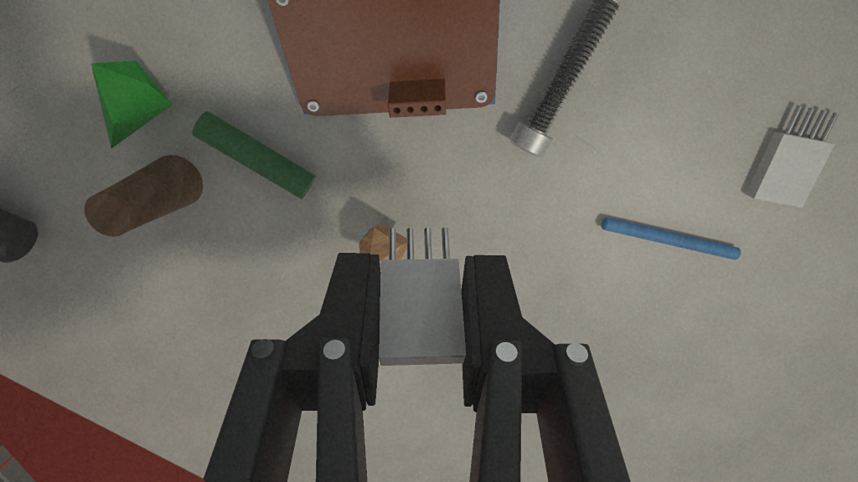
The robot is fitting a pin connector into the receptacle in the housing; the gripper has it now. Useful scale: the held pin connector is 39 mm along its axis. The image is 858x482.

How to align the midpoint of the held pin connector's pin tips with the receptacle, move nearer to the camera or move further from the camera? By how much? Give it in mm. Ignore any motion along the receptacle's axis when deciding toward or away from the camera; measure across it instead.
nearer, 1.6 mm
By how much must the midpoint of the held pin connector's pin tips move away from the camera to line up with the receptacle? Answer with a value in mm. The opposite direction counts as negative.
-1.6
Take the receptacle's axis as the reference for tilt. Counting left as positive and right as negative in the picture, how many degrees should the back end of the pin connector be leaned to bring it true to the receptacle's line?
2.7°
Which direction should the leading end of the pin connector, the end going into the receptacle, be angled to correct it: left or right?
right
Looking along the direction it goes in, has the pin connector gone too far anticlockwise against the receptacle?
No
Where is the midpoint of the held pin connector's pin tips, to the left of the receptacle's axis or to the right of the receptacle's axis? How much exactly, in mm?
right, 1.7 mm
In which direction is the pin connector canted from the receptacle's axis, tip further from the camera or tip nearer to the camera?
nearer
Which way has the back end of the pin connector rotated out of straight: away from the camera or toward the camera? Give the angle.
Away from the camera, 10.0°
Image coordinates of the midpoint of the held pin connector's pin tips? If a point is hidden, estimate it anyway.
(418, 229)
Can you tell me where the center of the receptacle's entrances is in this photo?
(417, 109)
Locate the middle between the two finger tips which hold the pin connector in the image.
(421, 280)
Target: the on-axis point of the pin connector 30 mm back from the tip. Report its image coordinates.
(421, 327)
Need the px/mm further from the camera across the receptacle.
2.3
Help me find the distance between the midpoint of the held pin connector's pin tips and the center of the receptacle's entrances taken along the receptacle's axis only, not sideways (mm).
58.3 mm
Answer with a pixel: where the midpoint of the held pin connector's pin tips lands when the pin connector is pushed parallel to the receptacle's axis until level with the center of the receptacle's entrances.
(421, 113)
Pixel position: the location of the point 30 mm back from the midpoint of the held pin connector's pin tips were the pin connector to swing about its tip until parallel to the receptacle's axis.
(416, 318)
